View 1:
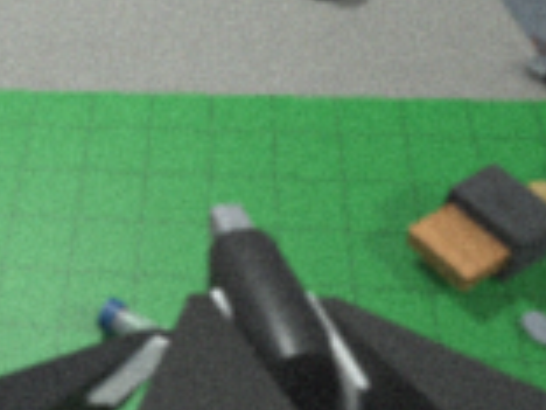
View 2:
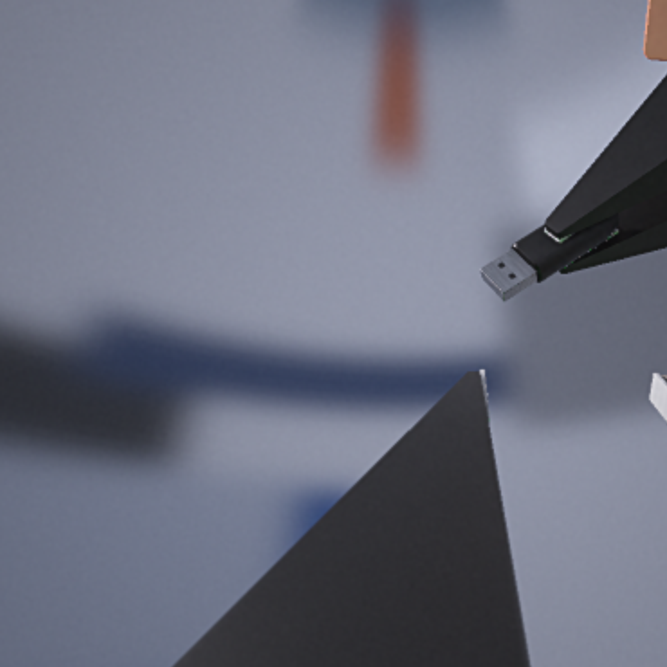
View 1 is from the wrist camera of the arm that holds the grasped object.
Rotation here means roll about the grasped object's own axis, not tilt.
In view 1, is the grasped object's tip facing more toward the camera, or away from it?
Away
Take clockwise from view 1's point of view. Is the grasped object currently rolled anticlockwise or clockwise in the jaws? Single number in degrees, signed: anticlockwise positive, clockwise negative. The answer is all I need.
+6
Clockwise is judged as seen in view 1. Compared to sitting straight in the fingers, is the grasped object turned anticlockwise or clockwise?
Anticlockwise
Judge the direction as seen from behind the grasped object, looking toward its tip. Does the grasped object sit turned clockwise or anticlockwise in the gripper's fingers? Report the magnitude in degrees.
Anticlockwise, 6°
